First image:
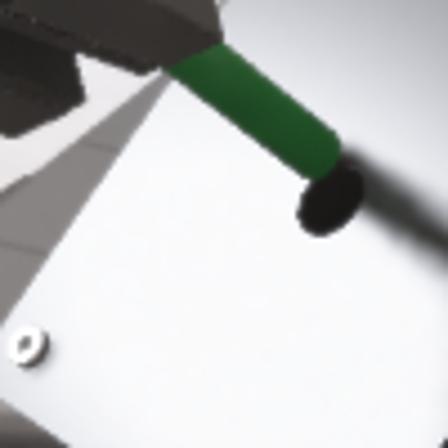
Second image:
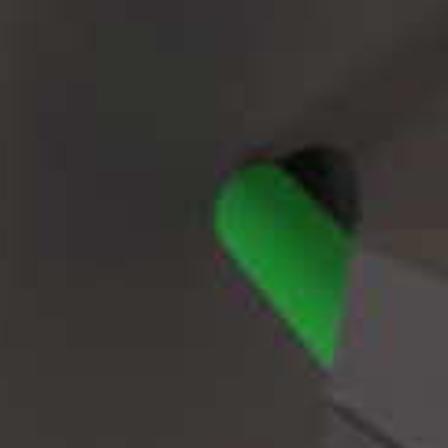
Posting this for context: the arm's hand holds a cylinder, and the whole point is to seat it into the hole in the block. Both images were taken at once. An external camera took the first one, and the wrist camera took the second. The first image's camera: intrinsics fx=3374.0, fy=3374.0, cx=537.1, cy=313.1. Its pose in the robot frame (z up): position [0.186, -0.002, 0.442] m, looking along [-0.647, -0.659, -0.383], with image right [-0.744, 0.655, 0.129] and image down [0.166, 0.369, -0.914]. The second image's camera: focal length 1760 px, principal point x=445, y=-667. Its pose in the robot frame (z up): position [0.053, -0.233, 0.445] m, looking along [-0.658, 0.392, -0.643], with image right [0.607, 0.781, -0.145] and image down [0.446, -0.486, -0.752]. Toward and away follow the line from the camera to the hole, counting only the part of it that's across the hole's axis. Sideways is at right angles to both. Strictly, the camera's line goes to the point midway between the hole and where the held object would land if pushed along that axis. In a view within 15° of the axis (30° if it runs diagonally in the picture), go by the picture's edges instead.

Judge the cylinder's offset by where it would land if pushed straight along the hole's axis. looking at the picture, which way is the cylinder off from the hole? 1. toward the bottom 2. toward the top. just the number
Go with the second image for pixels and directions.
2
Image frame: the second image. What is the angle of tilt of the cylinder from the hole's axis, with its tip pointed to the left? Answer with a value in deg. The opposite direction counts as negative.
2
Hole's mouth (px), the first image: x=330, y=200
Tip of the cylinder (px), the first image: x=319, y=155
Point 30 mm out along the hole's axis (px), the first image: x=135, y=42
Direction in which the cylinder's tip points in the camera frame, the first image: [0.51, 0.40, 0.76]
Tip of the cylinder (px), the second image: x=255, y=208
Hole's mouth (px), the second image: x=311, y=205
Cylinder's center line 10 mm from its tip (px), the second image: x=310, y=268
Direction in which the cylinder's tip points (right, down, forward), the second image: [-0.42, 0.10, 0.90]
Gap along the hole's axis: 1.4 mm
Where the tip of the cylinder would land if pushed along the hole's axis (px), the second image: x=249, y=200
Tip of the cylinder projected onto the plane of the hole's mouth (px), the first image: x=327, y=162
